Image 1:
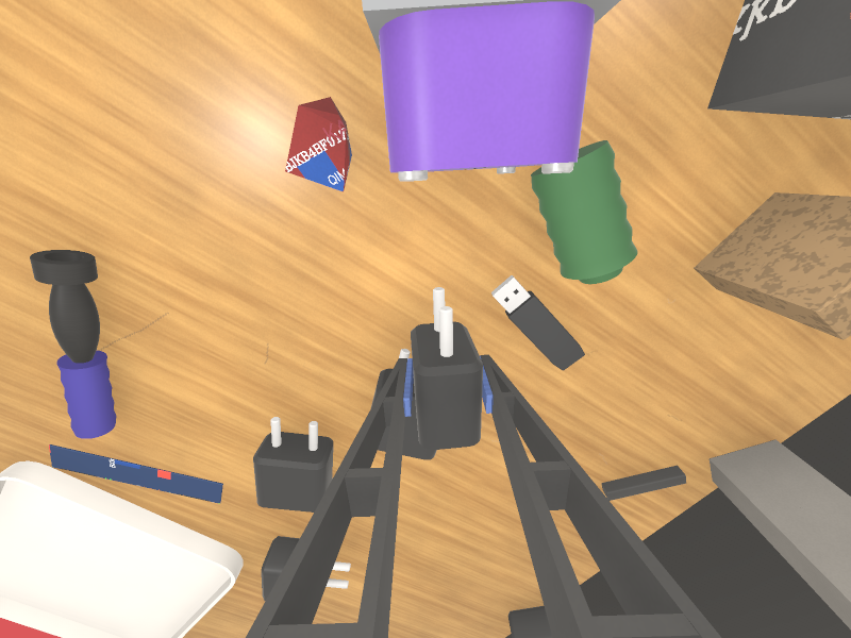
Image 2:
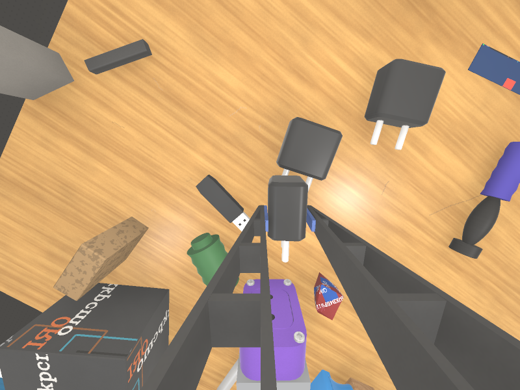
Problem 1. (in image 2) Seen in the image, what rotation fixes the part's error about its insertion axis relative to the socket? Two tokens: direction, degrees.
anticlockwise 5

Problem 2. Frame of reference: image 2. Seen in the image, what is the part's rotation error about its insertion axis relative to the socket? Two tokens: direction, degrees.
clockwise 5

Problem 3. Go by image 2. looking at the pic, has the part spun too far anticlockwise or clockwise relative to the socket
clockwise

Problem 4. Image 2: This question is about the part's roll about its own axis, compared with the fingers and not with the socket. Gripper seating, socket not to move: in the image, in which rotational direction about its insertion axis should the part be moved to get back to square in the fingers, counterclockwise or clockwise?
Counterclockwise

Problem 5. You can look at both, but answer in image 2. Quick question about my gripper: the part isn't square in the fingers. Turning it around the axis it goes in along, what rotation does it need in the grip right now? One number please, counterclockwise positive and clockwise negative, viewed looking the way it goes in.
5°

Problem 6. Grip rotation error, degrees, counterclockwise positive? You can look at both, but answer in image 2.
-5°

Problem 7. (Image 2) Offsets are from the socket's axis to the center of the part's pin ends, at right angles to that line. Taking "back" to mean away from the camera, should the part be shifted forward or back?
forward

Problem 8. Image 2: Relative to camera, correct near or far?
Near

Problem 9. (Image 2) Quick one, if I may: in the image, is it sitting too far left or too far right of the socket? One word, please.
right

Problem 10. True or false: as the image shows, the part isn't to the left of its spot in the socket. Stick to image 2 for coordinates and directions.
True

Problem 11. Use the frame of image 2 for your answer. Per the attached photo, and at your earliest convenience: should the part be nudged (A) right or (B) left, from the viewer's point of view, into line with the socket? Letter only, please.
B
